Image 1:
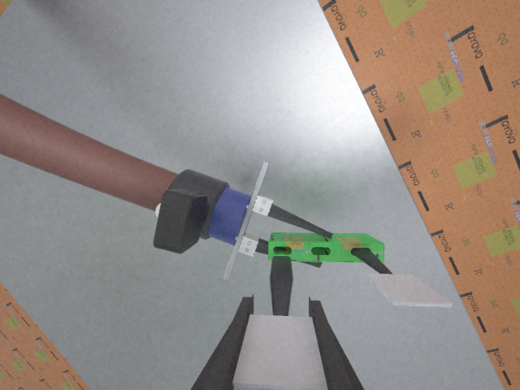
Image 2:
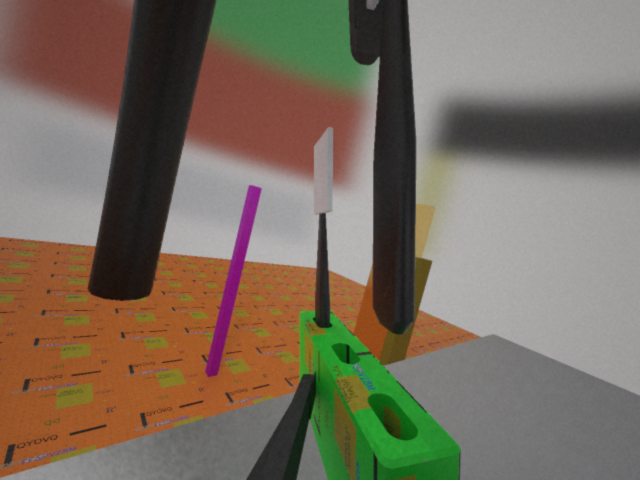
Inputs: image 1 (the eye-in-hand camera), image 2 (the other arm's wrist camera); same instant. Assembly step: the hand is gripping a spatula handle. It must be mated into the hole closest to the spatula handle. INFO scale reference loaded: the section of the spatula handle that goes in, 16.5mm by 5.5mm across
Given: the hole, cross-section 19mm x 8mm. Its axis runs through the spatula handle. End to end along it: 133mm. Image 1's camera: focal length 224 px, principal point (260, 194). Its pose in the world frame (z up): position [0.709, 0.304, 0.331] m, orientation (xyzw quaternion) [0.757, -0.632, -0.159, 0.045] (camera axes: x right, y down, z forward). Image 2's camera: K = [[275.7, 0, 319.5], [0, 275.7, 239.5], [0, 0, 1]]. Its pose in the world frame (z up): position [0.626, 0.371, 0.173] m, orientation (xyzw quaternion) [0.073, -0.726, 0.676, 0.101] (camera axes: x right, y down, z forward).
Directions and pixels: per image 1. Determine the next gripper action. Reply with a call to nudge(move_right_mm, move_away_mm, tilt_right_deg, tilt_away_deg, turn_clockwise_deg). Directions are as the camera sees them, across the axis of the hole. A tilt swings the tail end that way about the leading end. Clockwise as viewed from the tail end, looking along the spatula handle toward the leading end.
nudge(0.5, 0.2, 0, 0, 0)
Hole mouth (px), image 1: (282, 250)
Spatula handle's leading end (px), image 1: (281, 257)
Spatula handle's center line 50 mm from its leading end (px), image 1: (281, 280)
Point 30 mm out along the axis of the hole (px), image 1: (282, 260)
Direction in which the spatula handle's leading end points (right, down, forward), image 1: [0.10, -0.04, 0.99]
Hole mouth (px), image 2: (390, 413)
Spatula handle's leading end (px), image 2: (391, 327)
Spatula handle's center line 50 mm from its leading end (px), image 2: (393, 137)
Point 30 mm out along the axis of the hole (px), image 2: (391, 304)
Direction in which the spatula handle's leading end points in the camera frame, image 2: [0.00, 1.00, 0.03]
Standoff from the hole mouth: 23.9 mm
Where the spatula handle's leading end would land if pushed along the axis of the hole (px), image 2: (390, 415)
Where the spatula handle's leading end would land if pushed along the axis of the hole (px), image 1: (281, 250)
